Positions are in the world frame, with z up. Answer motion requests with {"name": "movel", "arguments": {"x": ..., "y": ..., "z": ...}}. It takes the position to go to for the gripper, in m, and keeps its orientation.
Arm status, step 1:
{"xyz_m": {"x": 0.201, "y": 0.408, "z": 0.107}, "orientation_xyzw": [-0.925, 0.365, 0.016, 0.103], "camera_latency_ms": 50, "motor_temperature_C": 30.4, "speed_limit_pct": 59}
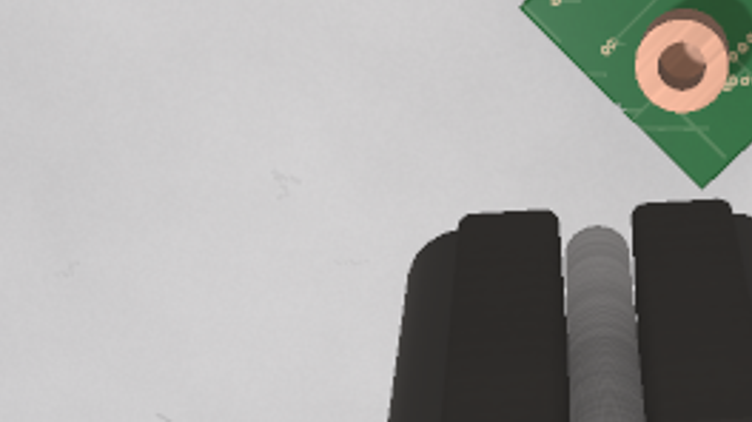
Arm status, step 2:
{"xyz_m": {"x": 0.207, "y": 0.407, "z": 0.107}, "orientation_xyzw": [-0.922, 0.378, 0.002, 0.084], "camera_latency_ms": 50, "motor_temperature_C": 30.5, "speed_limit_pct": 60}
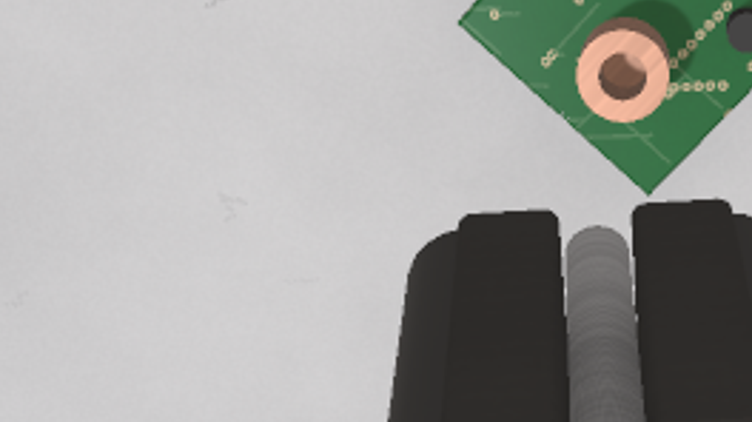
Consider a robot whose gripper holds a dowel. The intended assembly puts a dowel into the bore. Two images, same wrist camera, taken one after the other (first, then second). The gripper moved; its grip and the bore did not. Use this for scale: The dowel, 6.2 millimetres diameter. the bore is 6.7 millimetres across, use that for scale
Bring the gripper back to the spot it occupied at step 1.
{"name": "movel", "arguments": {"x": 0.201, "y": 0.408, "z": 0.107}}
